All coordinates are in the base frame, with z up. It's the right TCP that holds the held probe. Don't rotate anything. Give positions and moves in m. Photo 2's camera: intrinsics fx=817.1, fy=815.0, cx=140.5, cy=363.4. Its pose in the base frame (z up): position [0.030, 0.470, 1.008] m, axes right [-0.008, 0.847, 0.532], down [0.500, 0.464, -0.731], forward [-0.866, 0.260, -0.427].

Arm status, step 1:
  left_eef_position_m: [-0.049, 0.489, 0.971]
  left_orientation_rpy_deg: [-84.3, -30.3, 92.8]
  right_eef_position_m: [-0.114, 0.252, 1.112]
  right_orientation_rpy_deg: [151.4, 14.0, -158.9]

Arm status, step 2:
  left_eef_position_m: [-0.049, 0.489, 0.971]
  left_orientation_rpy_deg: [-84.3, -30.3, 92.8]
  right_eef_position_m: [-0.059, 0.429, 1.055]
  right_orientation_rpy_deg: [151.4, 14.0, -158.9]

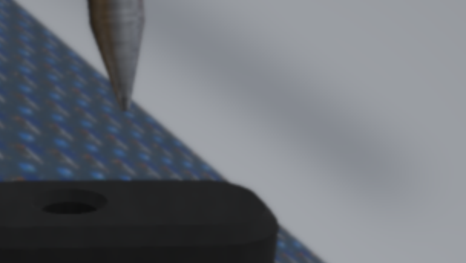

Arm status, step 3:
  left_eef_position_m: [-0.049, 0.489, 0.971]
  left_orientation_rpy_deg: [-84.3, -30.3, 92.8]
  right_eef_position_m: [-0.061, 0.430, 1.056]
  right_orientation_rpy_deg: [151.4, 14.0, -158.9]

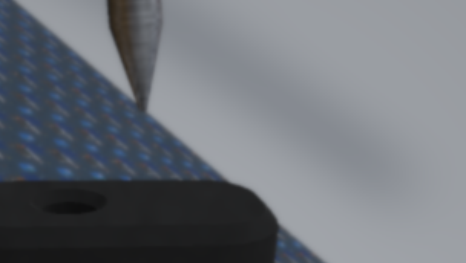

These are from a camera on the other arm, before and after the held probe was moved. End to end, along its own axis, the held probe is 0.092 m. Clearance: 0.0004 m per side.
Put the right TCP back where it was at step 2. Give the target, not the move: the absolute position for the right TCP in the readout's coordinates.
[-0.059, 0.429, 1.055]
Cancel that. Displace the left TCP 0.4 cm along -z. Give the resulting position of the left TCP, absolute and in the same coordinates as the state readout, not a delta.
[-0.049, 0.489, 0.967]
